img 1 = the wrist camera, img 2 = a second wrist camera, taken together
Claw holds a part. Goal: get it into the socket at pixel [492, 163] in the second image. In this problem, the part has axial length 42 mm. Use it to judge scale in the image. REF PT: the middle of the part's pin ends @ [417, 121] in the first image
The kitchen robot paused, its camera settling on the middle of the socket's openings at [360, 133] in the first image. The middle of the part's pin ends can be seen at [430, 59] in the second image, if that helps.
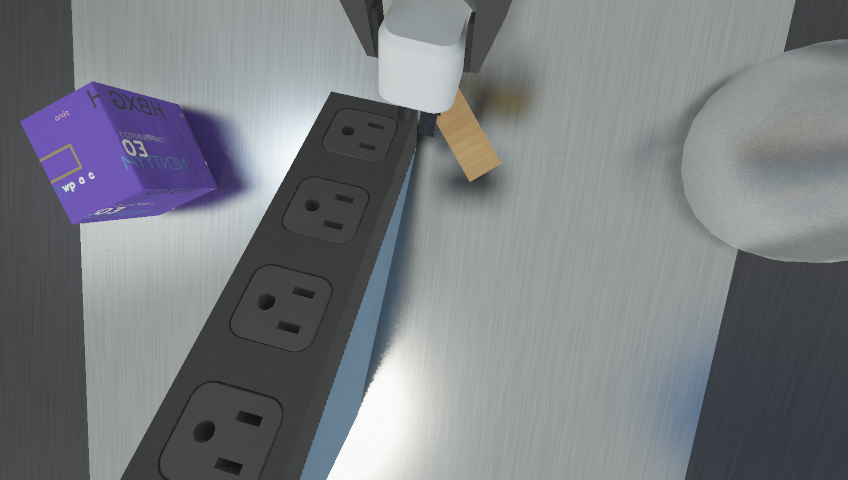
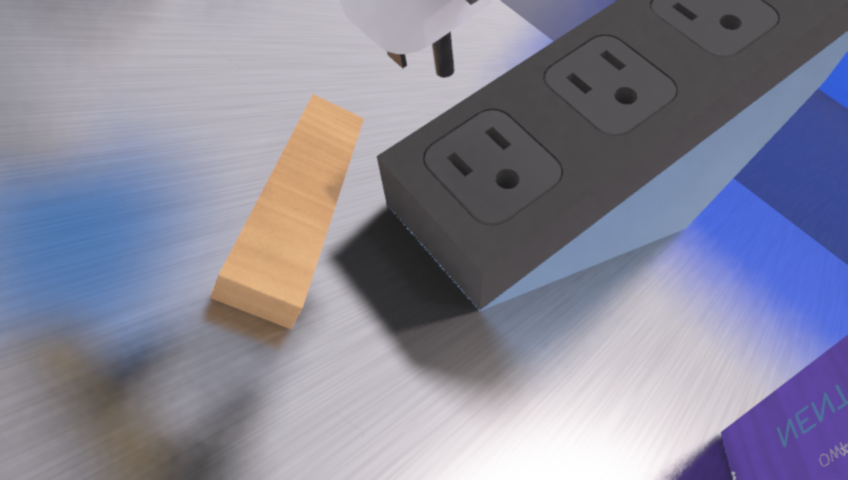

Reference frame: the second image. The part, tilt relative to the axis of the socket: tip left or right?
right

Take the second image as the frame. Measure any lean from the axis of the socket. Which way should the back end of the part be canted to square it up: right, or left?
It should be canted right.

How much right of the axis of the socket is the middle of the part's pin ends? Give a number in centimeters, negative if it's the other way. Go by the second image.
-1.55

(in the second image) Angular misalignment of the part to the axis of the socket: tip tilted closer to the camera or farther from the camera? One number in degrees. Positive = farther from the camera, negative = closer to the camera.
0

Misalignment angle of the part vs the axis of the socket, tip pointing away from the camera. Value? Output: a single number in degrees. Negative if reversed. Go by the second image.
0

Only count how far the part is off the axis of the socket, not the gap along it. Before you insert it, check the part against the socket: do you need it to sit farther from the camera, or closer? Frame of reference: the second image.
Closer

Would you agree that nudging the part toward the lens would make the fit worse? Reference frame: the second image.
No
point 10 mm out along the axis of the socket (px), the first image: [358, 116]
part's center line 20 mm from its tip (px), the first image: [422, 78]
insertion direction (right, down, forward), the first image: [-0.05, 0.48, 0.88]
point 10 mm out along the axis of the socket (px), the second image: [493, 139]
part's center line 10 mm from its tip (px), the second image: [425, 28]
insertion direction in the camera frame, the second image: [0.05, 0.46, 0.88]
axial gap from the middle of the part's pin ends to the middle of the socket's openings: 1.55 cm
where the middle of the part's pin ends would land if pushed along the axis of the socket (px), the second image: [432, 100]
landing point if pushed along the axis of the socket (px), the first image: [416, 147]
